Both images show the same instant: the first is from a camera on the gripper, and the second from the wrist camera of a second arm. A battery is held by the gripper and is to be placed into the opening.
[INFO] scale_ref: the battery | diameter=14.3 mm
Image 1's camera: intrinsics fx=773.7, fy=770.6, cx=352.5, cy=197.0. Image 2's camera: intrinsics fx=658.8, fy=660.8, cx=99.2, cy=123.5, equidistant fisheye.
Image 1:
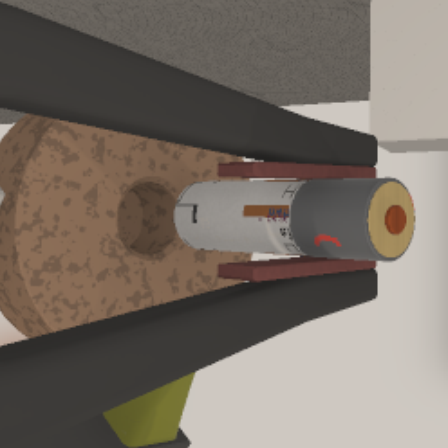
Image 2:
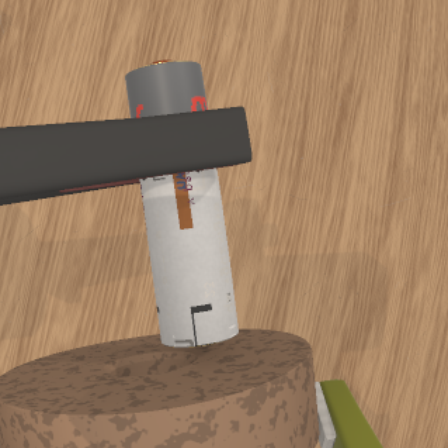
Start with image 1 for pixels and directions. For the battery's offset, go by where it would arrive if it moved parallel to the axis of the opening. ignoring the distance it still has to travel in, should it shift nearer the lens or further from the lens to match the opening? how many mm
nearer the lens, 9.8 mm

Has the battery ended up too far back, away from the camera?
Yes

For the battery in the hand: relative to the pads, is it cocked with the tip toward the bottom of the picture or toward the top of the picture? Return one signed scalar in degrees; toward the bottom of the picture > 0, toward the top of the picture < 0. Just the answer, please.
0
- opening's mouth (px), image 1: x=153, y=218
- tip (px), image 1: x=200, y=215
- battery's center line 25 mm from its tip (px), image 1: x=286, y=217
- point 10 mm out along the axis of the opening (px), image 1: x=184, y=218
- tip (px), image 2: x=200, y=338
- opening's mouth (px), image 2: x=149, y=363
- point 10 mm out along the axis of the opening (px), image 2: x=142, y=309
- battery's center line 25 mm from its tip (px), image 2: x=182, y=204
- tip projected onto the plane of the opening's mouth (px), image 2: x=202, y=353
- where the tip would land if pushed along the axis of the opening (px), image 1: x=191, y=215
